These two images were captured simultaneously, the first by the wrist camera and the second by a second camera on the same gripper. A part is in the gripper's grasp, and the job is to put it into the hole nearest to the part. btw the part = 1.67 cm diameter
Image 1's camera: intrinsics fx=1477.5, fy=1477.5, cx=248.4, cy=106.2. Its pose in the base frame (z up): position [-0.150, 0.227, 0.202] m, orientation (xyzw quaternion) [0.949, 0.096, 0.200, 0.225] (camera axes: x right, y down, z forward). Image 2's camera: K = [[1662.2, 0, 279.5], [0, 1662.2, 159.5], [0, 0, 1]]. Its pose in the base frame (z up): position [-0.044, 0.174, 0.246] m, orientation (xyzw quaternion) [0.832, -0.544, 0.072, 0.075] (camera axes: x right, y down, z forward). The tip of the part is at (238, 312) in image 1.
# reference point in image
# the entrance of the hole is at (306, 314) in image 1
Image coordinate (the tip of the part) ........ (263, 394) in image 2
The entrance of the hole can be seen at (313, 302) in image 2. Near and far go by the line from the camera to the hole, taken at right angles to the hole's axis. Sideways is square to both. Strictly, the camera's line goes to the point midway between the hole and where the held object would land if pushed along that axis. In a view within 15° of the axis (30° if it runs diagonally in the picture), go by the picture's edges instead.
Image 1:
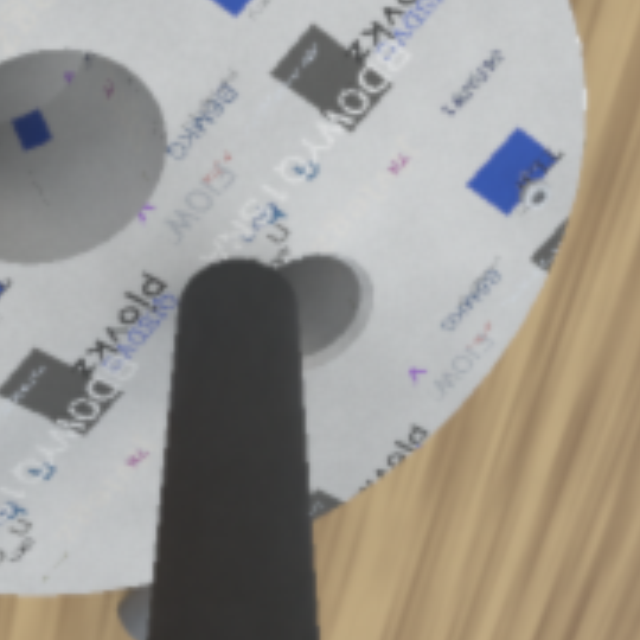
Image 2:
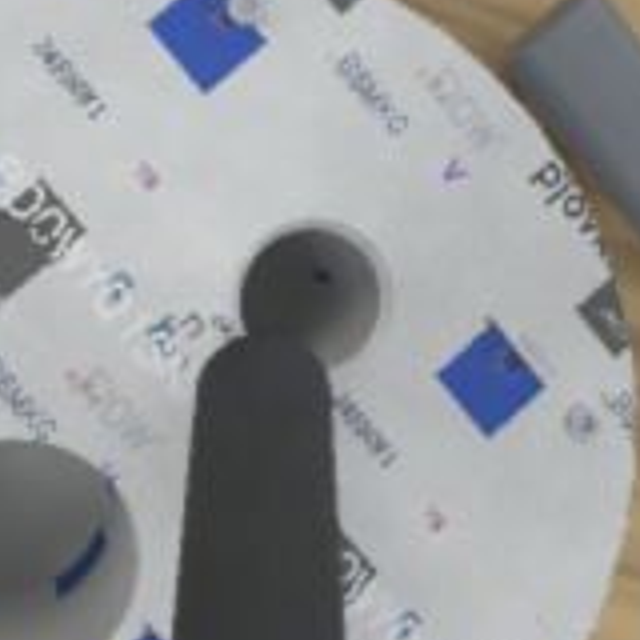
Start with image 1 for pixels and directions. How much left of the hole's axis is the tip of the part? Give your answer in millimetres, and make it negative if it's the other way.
+8.1

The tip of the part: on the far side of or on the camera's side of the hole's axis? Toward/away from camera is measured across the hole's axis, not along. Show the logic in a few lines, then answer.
Image 1: leading end at (238, 312), hole at (306, 314)
Image 2: leading end at (263, 394), hole at (313, 302)
Let g be the gap along the axis, d the offset away from image 1's camera, and s the offset to the right in image 1
s ≈ -8.1 mm
In image 1 it looks -5.2 mm out along the axis: 0.68 g + 0.73 d + 0.02 s = -5.2
In image 2 it looks 12.7 mm across the axis (down is positive): -0.75 d - 0.66 s = 12.7
Solving: g = 3.1 mm, d = -9.8 mm
Answer: camera's side

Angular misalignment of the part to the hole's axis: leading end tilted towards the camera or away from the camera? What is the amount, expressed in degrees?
away, 17°

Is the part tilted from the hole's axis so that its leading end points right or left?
right
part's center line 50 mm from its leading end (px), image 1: (234, 542)
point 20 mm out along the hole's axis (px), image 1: (362, 401)
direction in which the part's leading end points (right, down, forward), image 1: [0.00, -0.36, 0.93]
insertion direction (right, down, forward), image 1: [-0.34, -0.46, 0.82]
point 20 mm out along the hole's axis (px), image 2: (352, 325)
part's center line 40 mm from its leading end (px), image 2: (259, 590)
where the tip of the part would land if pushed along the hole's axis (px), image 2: (258, 390)
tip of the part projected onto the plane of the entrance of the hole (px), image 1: (230, 299)
